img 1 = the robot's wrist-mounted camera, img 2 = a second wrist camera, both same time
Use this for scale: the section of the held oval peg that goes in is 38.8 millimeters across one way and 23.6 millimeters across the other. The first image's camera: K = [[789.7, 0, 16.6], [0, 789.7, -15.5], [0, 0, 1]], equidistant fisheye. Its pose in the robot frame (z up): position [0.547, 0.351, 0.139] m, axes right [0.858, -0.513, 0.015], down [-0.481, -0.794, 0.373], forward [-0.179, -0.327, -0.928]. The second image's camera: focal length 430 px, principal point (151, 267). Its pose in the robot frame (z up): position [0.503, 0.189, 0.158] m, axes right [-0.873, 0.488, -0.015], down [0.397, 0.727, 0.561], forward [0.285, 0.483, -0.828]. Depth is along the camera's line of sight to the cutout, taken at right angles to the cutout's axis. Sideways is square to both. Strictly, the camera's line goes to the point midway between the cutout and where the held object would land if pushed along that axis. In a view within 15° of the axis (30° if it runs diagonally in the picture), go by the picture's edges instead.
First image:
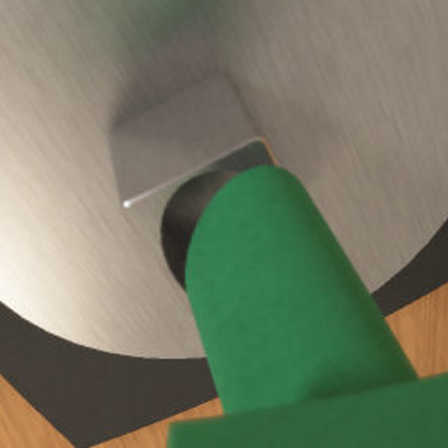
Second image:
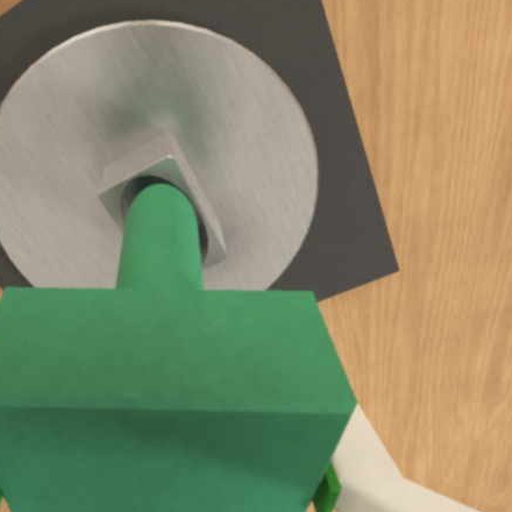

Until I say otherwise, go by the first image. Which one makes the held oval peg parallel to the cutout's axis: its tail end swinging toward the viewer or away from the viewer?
Away
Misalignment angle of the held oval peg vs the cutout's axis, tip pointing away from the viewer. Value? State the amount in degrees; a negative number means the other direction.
+3
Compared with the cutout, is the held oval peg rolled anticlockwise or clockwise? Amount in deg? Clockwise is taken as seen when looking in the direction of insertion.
Clockwise, 29°
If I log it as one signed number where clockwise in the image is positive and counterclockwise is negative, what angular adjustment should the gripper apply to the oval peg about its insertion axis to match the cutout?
-29°
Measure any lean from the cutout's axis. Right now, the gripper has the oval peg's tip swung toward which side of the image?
Left
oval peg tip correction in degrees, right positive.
2
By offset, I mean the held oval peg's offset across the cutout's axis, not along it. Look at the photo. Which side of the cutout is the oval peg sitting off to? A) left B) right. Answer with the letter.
B
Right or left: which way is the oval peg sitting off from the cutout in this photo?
right
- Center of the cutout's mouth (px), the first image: (236, 250)
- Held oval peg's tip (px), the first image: (250, 258)
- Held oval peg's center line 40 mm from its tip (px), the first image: (325, 428)
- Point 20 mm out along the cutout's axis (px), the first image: (264, 329)
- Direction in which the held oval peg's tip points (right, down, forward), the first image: [-0.03, -0.32, 0.95]
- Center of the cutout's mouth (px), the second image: (165, 228)
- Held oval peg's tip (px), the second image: (160, 239)
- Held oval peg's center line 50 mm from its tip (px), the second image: (157, 361)
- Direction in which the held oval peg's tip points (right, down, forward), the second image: [0.03, -0.61, 0.79]
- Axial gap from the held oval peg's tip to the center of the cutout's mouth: 0.42 cm
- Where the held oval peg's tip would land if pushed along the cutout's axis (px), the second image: (160, 232)
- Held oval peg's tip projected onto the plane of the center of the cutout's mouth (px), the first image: (245, 243)
